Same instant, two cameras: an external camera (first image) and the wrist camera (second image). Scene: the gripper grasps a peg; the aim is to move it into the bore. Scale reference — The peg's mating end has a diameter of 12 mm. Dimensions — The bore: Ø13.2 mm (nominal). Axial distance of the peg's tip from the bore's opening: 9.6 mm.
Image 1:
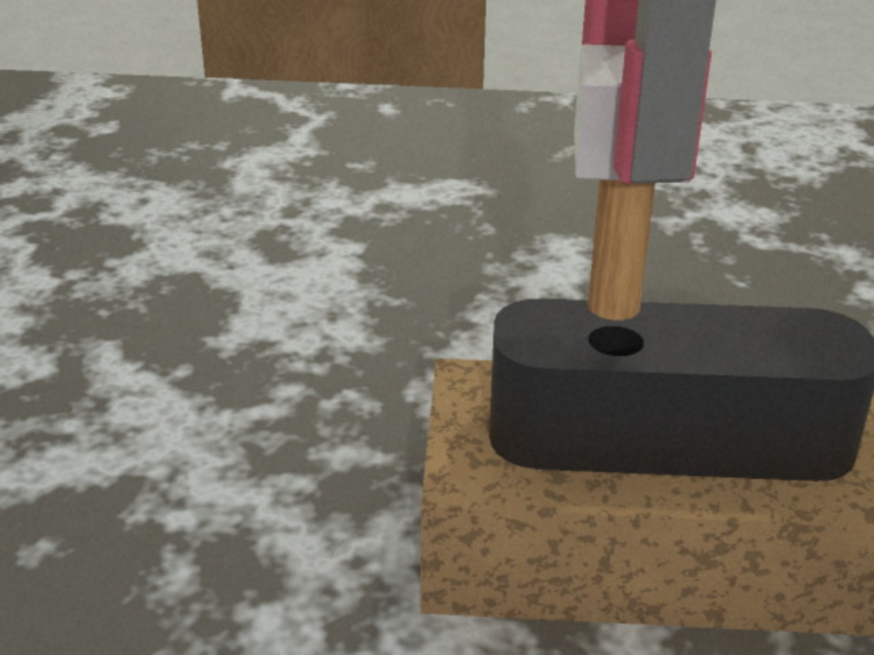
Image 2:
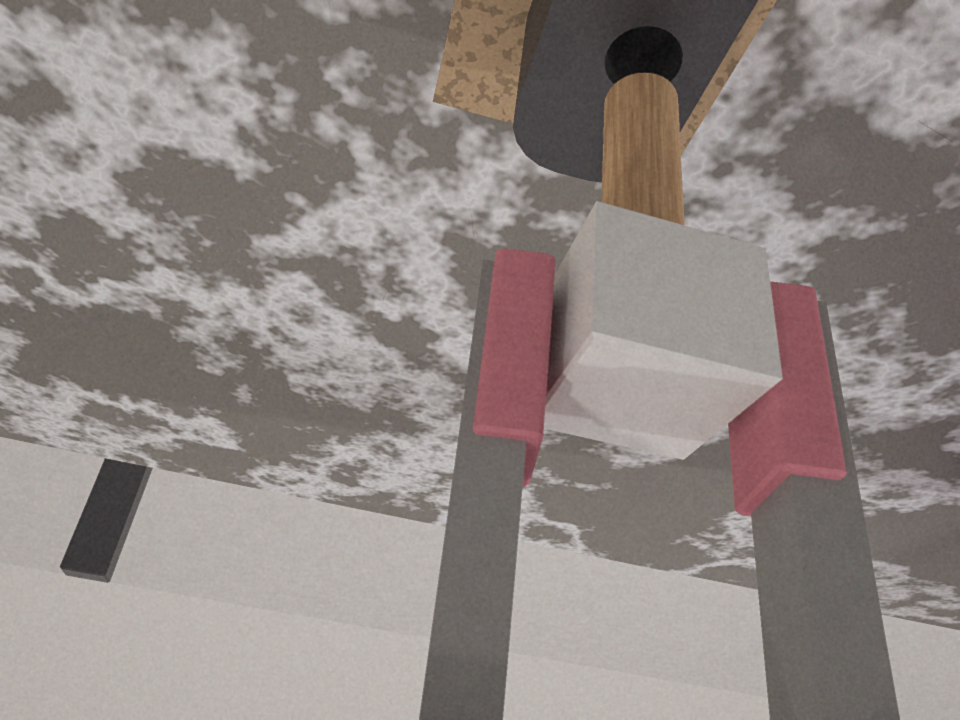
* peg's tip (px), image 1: (613, 306)
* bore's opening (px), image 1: (616, 340)
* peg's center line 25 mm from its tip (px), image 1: (624, 209)
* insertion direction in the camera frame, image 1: [-0.01, 0.84, 0.54]
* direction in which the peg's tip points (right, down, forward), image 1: [-0.01, 0.84, 0.54]
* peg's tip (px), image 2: (640, 103)
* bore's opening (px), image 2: (643, 61)
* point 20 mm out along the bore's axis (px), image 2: (644, 139)
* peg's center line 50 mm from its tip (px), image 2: (643, 351)
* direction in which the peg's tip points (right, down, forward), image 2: [0.11, -0.83, 0.54]
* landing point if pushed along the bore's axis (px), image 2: (640, 68)
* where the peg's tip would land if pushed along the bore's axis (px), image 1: (610, 340)
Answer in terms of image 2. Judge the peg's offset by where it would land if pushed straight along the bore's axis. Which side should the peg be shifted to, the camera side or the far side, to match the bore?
The camera side, 1.3 mm.
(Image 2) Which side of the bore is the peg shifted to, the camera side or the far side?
The far side, 1.3 mm.
